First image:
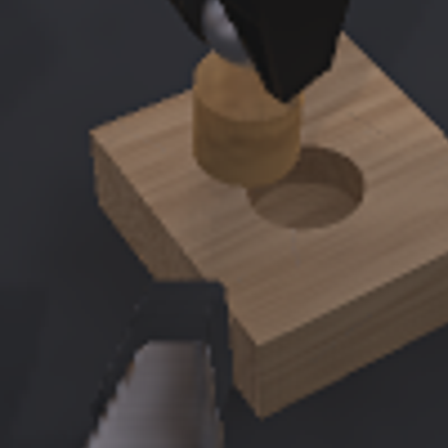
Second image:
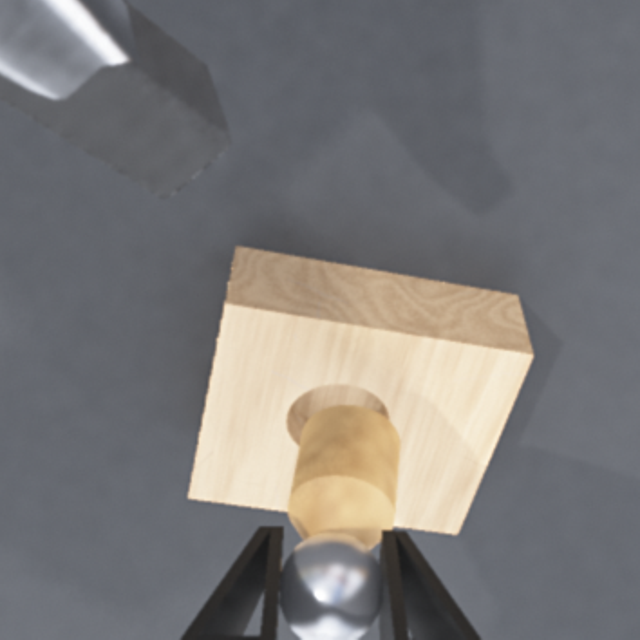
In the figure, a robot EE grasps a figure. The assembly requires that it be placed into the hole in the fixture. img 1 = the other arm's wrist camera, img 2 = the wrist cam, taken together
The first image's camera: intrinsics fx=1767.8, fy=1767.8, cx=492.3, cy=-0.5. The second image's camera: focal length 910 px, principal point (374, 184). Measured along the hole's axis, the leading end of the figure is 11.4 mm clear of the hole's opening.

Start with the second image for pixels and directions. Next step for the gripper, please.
Tilt the figure's back end 6° right, pivoting on its leading end. Shift the figure 2 mm left and 9 mm away from the camera. Then push it straight in.

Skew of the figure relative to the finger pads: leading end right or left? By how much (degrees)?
6° right

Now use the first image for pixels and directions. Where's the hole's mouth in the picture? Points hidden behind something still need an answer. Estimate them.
(305, 186)

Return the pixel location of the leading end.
(245, 149)

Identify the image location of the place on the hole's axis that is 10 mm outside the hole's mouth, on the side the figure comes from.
(305, 131)

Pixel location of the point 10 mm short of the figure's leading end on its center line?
(249, 94)

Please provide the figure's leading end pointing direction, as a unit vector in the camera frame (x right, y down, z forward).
[-0.14, 0.72, 0.68]

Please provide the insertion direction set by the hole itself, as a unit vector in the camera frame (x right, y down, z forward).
[-0.06, 0.78, 0.63]

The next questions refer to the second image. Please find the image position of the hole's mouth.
(337, 422)

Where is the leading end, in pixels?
(351, 438)

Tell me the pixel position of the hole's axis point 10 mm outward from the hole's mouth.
(337, 474)

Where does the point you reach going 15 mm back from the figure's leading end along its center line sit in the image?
(338, 530)

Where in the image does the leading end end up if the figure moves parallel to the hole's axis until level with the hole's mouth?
(350, 380)

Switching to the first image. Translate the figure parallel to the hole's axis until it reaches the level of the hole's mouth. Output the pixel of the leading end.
(248, 212)
